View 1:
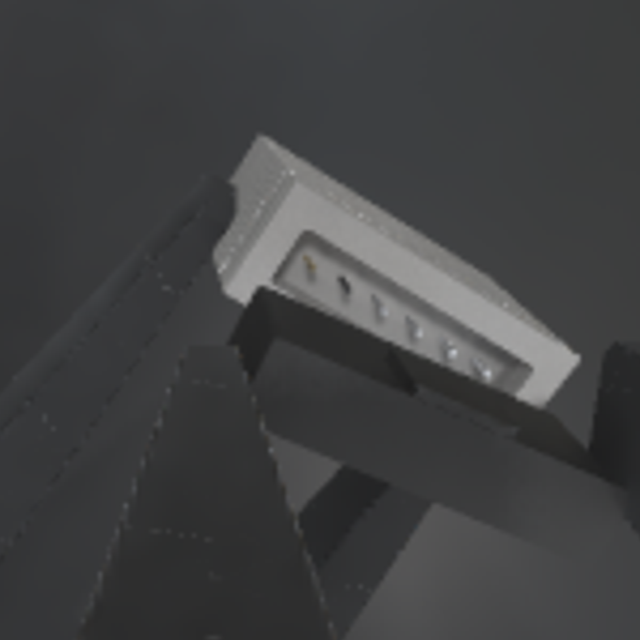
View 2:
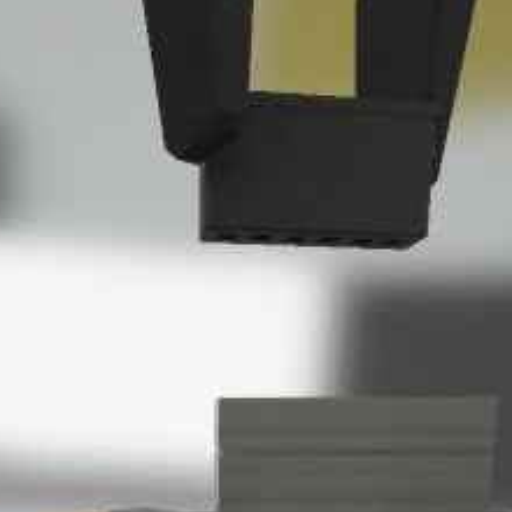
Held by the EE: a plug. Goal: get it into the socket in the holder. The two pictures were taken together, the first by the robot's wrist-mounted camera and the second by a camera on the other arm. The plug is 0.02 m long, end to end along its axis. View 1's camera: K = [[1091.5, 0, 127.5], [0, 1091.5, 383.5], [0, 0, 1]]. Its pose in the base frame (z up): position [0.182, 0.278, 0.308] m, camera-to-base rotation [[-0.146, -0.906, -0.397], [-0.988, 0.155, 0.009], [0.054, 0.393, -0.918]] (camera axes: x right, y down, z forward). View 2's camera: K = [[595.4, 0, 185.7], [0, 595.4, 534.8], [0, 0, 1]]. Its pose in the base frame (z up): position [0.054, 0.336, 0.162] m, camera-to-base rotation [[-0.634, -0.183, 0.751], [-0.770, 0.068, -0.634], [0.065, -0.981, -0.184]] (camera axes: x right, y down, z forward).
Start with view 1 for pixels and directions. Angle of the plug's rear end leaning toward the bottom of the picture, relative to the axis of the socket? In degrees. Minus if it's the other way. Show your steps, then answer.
Leading end at (392, 382)
20 mm back along its center line: (438, 455)
If it were straight, that would be at (438, 455)
The difference has a component of 0.0 px toward the bottom of the picture
At about 9.32 px/mm, that's 0.0 / 9.32 = 0.0 mm
Its rear end leans asin(0.0 / 20) = 0° that way
=> 0
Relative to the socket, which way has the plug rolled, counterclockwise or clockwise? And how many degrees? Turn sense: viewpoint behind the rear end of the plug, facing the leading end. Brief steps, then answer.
Across its leading end, its midline runs from (374, 413) to (411, 350)
Matched to the socket, that would run from (371, 411) to (414, 352)
So it's rolled about 7° counterclockwise
=> 7 degrees counterclockwise
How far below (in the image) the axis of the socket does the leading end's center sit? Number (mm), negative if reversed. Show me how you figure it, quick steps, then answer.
Leading end at (392, 382), socket at (404, 325)
Gap along the axis ≈ 27.0 mm
Pushed straight in, it lands at (348, 311)
Its miss has a component of 14.4 px toward the top of the picture
Scale that way ≈ 6.91 px/mm
Offset = 14.4 / 6.91 = 2.1 mm
=> -2.1
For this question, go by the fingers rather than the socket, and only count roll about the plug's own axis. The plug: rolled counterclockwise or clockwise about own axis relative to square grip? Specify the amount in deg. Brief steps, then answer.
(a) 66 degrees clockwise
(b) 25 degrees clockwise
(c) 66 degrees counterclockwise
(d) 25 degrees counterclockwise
Across its leading end, its midline runs from (374, 413) to (411, 350)
Square in the fingers, that would run from (389, 416) to (395, 347)
So it's rolled about 25° clockwise
=> b
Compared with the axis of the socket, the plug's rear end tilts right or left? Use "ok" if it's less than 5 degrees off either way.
ok
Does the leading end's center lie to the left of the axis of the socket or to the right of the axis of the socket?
left
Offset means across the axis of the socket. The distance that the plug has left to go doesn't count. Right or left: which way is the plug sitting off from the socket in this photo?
left
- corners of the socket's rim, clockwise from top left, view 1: (305, 226), (536, 368), (497, 418), (268, 281)
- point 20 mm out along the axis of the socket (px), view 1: (443, 377)
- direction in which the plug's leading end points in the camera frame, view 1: [0.00, -0.36, 0.93]
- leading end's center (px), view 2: (311, 239)
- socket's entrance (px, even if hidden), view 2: (345, 398)
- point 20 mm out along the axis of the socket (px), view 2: (350, 285)
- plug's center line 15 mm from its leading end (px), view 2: (315, 145)
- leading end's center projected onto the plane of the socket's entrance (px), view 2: (306, 397)
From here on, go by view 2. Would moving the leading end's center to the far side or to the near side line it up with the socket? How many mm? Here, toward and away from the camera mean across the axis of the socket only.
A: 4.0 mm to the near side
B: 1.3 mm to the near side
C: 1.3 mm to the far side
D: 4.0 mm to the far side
D
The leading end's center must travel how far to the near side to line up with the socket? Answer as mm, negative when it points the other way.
-4.0
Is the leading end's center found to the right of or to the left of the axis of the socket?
left
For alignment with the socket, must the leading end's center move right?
yes
